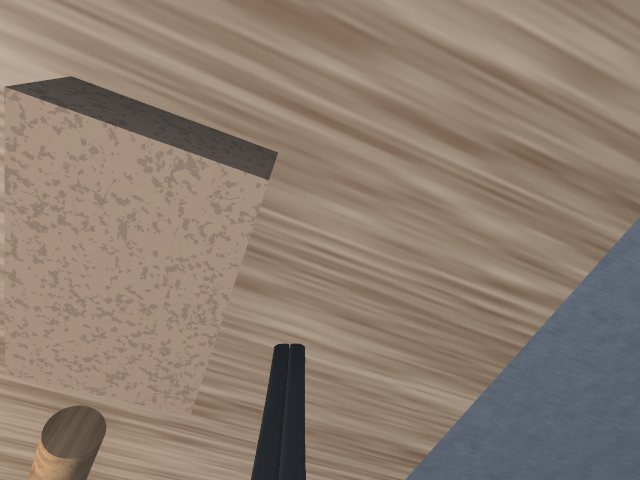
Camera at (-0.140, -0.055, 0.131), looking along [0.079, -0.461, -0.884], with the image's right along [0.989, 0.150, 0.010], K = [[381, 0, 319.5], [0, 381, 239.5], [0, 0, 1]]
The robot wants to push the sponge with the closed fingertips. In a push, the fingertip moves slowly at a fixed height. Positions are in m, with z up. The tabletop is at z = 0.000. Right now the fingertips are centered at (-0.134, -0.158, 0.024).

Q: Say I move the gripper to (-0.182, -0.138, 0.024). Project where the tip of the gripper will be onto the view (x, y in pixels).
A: (155, 290)

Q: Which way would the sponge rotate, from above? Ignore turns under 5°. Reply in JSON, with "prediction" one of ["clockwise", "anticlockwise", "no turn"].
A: {"prediction": "no turn"}

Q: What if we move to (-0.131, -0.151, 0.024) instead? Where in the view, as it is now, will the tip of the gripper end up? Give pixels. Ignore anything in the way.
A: (301, 336)

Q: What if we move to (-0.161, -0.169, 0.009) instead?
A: (223, 337)

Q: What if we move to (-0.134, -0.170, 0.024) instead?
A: (286, 371)

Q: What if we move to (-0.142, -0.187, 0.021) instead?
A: (263, 393)

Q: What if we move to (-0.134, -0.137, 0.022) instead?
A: (297, 301)

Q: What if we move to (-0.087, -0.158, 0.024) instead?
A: (412, 363)
